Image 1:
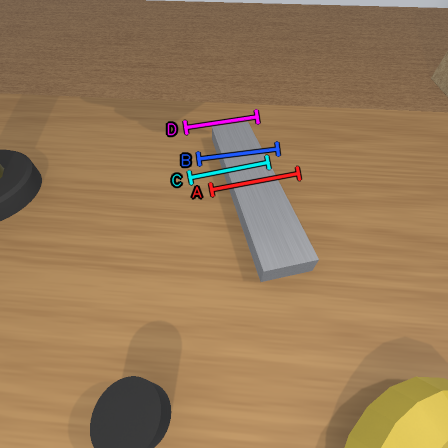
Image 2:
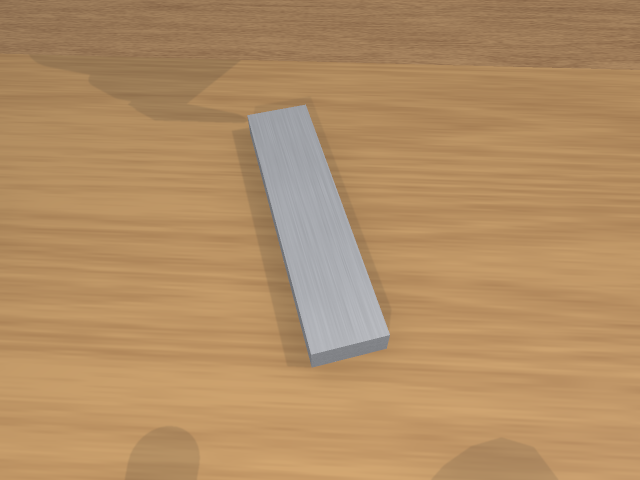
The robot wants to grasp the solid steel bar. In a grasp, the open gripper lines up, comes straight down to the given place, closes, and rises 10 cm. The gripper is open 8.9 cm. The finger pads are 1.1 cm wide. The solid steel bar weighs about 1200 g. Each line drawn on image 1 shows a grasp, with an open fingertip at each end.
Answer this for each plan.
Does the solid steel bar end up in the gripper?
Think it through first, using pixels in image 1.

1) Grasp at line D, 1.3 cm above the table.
Open fingertips: (185, 127) and (257, 116)
Way in: clear.
Between the pads: nothing. They close 0.8 cm to the side of it.
Answer: No
